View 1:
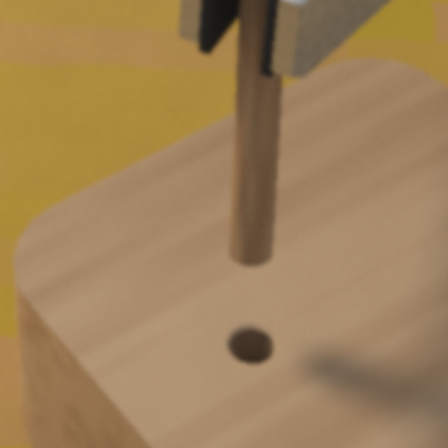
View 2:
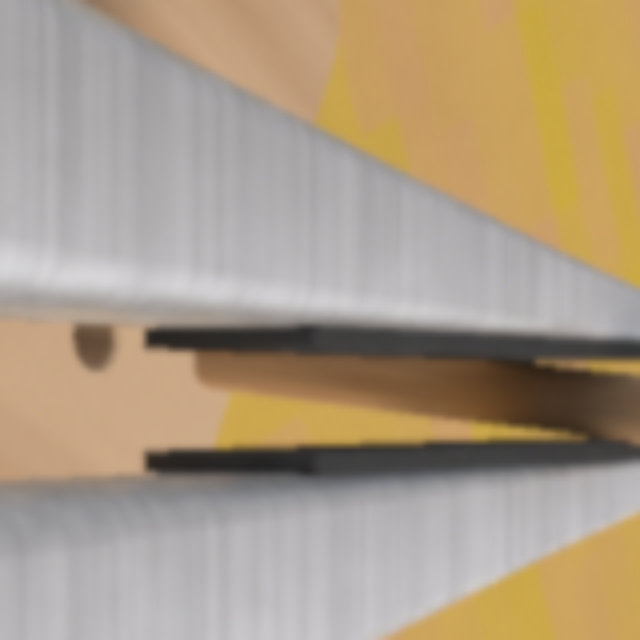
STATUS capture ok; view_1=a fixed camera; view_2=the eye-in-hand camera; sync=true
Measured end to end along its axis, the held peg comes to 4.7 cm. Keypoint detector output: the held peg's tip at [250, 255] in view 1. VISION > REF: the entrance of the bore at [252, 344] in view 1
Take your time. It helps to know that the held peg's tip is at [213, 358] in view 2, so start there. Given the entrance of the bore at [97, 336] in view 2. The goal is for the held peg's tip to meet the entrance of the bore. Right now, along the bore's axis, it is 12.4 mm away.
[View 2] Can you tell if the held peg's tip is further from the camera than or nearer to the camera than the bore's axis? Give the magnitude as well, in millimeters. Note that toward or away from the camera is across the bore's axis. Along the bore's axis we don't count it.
2.1 mm nearer
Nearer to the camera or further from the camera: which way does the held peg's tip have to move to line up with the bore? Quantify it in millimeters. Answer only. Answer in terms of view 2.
2.1 mm further
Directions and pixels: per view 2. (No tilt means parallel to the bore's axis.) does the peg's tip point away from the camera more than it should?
yes
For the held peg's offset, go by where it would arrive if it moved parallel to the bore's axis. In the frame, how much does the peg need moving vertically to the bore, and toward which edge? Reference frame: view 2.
1.8 mm, toward the top edge
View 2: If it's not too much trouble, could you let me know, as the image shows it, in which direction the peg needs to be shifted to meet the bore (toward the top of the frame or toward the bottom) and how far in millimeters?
Toward the top of the frame, 1.8 mm
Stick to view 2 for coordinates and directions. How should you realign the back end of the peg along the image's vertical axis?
Tilt it up
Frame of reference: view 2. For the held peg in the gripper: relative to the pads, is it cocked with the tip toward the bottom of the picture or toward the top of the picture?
up
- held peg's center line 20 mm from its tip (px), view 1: [258, 104]
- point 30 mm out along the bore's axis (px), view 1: [266, 164]
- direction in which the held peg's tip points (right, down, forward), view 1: [0.02, 0.83, 0.55]
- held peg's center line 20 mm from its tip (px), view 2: [411, 382]
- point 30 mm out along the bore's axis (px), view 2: [427, 333]
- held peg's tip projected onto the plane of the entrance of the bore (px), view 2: [79, 359]
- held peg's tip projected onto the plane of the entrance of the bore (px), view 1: [245, 325]
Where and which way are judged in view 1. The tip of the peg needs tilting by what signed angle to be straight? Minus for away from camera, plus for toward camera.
-11.4°
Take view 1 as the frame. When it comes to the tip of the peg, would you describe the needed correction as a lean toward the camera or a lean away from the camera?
Away
